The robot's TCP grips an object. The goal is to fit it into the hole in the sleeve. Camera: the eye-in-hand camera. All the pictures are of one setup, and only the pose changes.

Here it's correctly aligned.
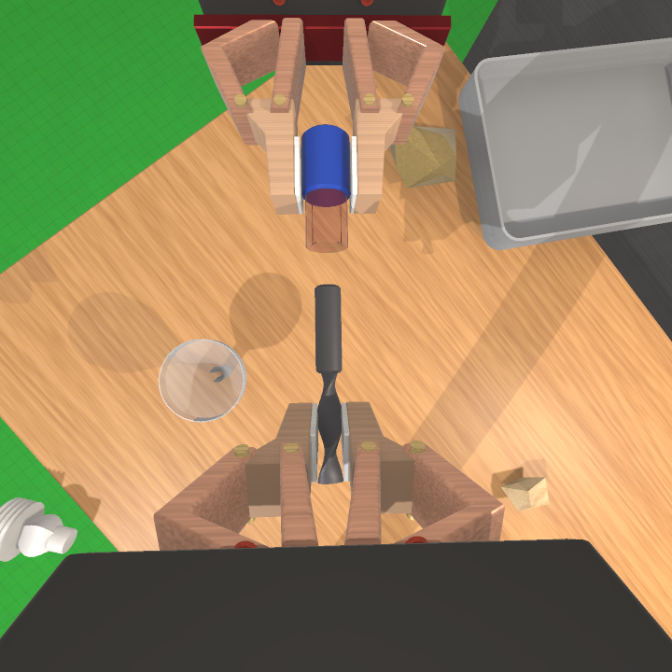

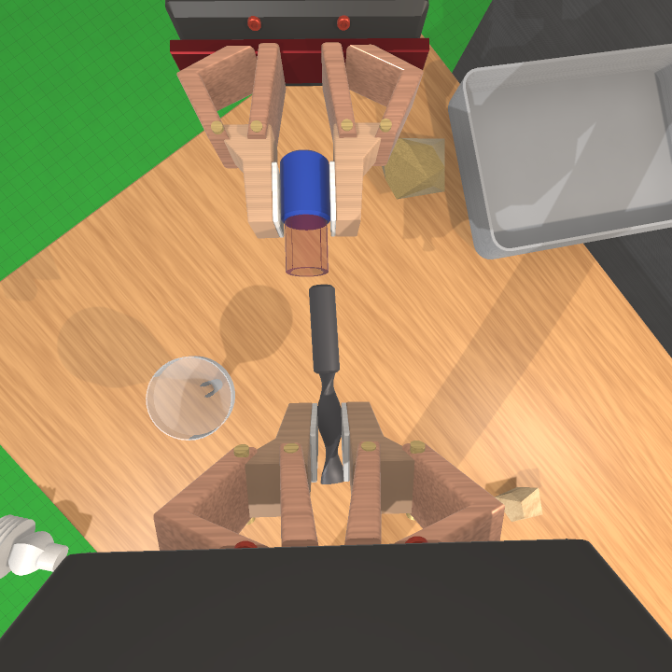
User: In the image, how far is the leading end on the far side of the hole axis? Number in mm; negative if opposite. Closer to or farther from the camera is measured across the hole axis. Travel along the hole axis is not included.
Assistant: +0.1
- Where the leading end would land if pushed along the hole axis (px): [321, 272]

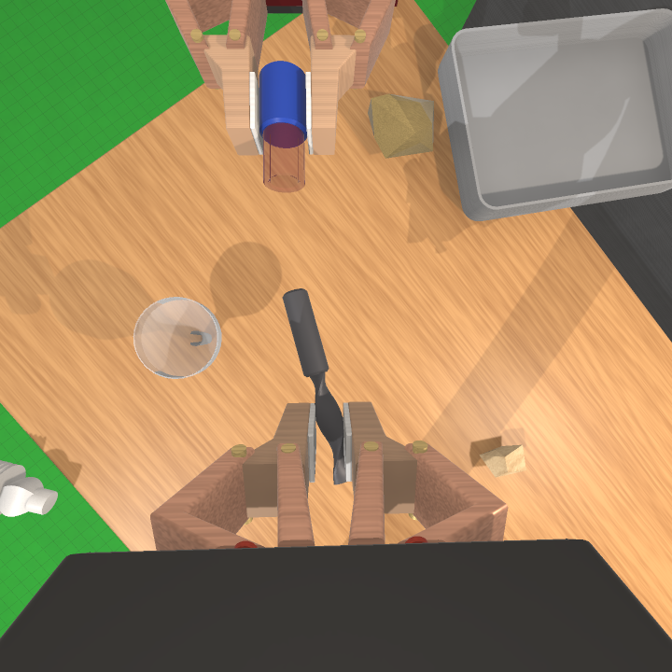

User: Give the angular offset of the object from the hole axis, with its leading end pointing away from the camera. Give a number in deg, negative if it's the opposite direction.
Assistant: +4.0

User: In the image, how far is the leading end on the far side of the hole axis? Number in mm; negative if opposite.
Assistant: -0.5
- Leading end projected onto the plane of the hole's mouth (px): [293, 183]

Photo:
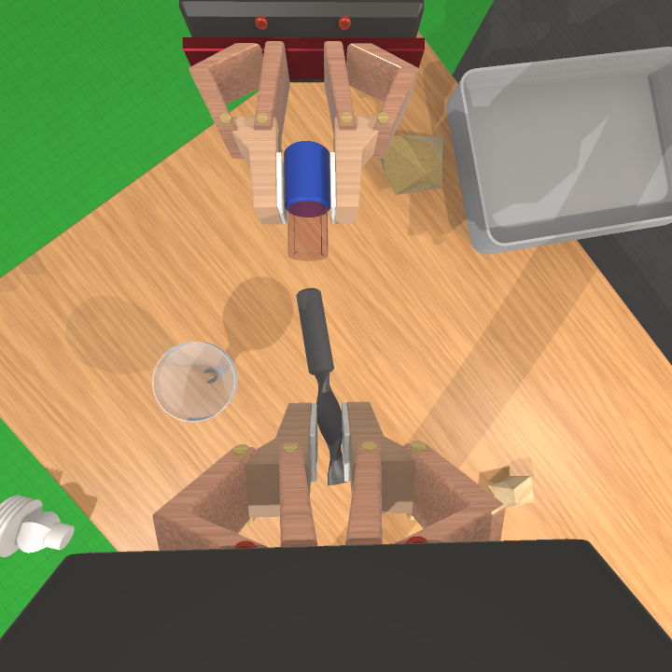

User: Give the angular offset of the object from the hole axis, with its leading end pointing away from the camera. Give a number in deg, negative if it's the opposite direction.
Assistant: +7.4

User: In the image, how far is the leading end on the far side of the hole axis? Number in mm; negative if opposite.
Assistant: -2.1
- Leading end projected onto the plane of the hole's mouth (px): [307, 254]

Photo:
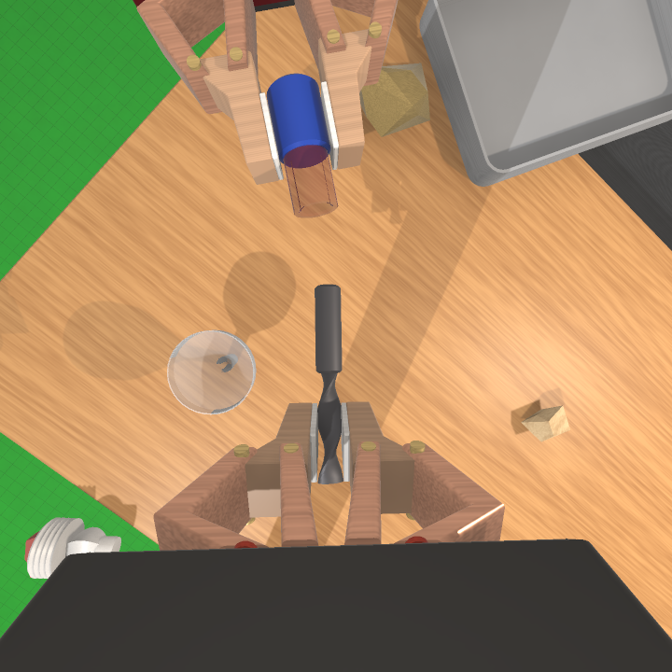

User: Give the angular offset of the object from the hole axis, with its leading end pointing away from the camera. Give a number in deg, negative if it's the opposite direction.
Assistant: +4.9

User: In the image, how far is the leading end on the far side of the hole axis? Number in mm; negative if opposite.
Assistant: +6.9
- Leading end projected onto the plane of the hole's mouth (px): [313, 216]

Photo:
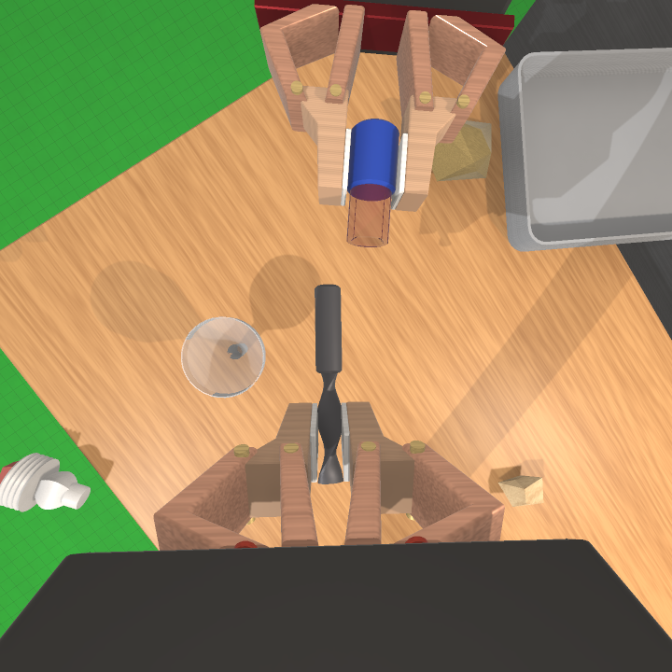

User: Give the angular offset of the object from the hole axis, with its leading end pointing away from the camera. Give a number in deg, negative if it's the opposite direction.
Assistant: +2.9

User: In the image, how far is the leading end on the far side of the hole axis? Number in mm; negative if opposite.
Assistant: -3.5
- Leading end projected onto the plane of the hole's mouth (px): [331, 237]

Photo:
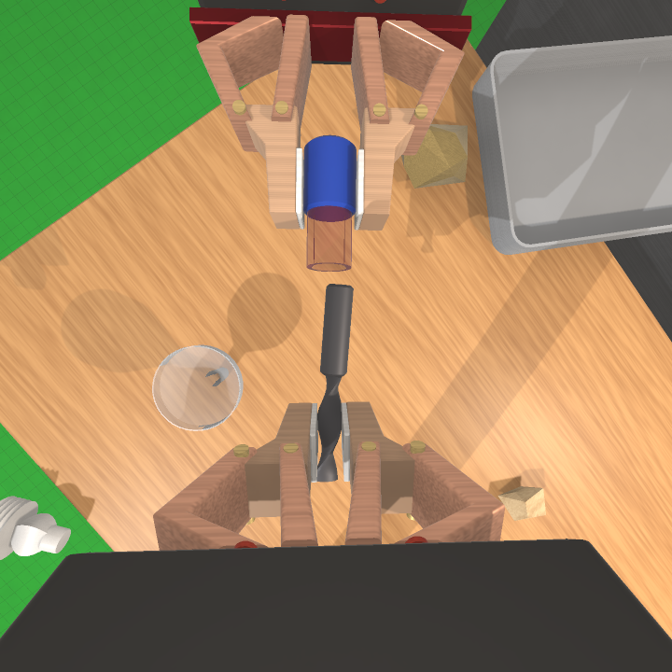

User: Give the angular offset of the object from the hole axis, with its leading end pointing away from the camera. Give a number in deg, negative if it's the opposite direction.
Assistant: -5.7

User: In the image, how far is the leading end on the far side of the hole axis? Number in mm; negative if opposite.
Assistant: +0.4
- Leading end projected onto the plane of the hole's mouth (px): [340, 267]

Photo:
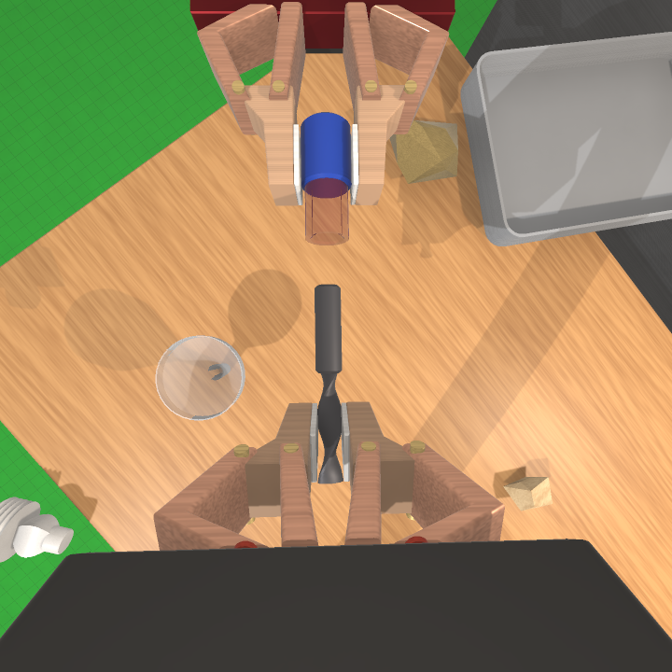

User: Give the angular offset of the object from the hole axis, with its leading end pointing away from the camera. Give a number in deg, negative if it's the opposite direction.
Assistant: -0.9

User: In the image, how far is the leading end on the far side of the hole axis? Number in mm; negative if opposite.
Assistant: +3.5
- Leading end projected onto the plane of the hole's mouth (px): [326, 241]
